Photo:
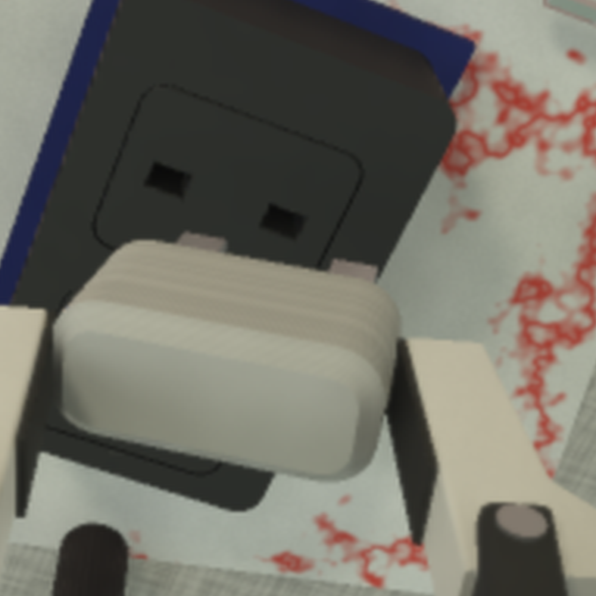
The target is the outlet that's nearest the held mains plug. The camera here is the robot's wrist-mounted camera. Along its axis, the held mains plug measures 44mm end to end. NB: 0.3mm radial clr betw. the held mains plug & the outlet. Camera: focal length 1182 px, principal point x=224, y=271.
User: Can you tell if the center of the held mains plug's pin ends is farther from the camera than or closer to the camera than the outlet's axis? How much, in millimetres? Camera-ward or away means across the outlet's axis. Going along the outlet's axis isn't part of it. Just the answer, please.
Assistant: closer, 8.9 mm
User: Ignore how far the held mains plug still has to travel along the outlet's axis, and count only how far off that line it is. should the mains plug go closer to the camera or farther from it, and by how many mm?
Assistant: farther from the camera, 8.9 mm
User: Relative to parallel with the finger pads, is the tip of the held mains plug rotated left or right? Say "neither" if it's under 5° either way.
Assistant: right
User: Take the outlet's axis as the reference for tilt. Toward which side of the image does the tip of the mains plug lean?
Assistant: Right
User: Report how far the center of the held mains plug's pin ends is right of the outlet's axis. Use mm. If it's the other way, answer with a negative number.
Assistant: 8.0
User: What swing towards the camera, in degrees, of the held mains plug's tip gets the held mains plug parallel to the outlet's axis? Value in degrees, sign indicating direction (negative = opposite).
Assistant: 7
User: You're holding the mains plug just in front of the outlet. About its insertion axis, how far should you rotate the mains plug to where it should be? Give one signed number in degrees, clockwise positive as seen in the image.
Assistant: +17°
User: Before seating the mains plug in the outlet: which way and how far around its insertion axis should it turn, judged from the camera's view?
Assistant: clockwise 17°
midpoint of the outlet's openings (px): x=226, y=201
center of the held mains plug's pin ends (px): x=278, y=260
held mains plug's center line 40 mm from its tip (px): x=213, y=388
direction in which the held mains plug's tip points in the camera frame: [0.23, -0.37, 0.90]
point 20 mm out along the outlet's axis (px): x=226, y=253
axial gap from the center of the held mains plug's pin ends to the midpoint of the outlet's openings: 39.9 mm
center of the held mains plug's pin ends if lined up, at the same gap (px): x=226, y=316
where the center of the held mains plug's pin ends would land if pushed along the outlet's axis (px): x=269, y=153
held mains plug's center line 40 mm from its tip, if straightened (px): x=292, y=424
